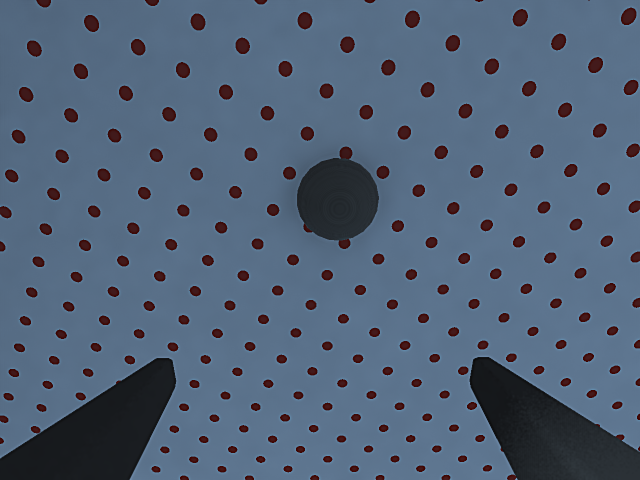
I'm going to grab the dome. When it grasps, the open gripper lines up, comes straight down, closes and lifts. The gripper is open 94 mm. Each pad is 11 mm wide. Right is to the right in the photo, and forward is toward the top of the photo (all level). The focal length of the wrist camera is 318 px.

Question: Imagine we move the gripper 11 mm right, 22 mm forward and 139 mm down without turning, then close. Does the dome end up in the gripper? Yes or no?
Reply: No

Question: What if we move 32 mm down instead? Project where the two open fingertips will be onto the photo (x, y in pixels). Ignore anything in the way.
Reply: [208, 316] and [436, 315]

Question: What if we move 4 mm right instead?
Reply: [185, 370] and [482, 370]

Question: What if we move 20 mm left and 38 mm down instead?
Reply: [166, 308] and [384, 307]

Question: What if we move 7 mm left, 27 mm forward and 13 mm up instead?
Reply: [107, 319] and [483, 317]

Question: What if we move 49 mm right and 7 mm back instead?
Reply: [327, 389] and [618, 389]

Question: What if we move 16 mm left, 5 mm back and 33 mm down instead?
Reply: [171, 325] and [395, 324]
